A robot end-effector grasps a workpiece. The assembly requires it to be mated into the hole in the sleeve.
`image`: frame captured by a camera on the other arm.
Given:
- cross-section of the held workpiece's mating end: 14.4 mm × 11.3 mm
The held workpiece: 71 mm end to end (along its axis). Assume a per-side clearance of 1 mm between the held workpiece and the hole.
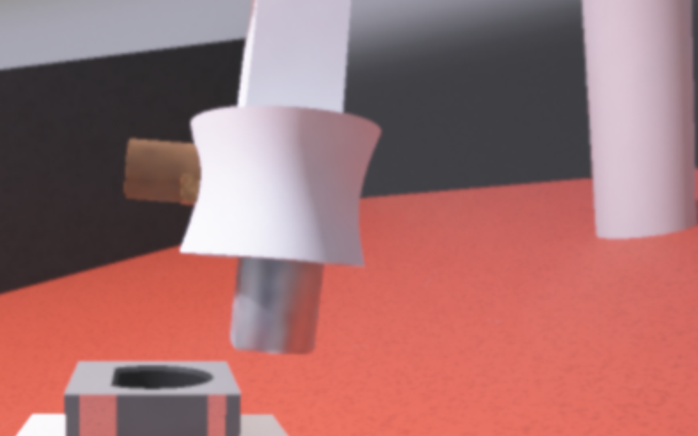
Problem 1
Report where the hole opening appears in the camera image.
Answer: (152, 376)
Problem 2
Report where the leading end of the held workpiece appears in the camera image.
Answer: (261, 347)
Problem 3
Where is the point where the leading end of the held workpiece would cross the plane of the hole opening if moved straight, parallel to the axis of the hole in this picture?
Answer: (260, 385)
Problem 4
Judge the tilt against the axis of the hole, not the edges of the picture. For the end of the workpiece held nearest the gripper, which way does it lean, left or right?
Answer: right
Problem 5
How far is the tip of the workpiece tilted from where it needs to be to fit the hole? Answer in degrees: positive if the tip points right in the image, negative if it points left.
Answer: -4.4°
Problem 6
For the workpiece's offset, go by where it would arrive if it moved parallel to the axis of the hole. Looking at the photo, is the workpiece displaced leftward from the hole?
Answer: No
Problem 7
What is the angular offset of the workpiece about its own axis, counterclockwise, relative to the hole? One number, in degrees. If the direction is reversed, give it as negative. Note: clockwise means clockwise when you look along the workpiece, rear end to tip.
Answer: -2.4
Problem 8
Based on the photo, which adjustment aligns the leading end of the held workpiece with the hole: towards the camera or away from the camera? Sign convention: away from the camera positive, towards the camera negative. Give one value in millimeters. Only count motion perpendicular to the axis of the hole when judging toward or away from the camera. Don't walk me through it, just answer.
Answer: 6
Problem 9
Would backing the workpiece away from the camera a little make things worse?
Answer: No
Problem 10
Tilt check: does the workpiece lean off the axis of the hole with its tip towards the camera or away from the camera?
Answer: towards
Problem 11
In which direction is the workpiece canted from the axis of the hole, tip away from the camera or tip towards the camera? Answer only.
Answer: towards
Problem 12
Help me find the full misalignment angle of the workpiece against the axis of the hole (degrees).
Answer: 6.2 degrees
